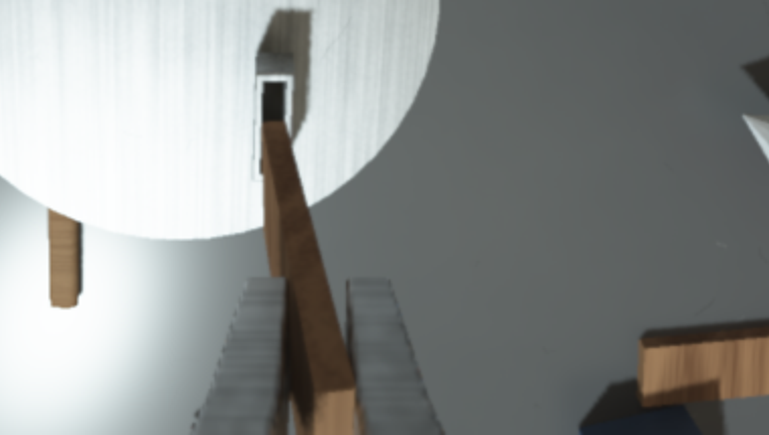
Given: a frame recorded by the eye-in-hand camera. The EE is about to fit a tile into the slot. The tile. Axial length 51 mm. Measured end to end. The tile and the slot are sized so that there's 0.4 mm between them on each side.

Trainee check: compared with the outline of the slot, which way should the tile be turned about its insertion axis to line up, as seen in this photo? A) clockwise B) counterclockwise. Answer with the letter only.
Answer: A
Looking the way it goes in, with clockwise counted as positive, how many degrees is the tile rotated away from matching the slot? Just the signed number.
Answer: -2.5
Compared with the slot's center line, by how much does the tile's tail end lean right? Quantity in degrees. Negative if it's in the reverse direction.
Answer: 6.0
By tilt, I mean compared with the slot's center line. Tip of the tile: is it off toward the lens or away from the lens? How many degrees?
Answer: Toward the lens, 2.0°
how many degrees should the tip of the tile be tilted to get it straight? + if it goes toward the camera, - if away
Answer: -2.0°
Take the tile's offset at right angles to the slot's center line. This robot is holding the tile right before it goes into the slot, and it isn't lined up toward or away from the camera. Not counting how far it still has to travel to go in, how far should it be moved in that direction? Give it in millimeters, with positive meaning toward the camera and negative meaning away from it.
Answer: -4.1 mm
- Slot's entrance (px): (272, 128)
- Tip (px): (273, 174)
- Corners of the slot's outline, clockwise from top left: (261, 80), (287, 80), (283, 175), (259, 175)
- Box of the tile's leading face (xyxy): [261, 120, 286, 227]
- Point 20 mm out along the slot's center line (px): (273, 185)
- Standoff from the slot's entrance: 24.2 mm
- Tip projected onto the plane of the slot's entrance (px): (273, 107)
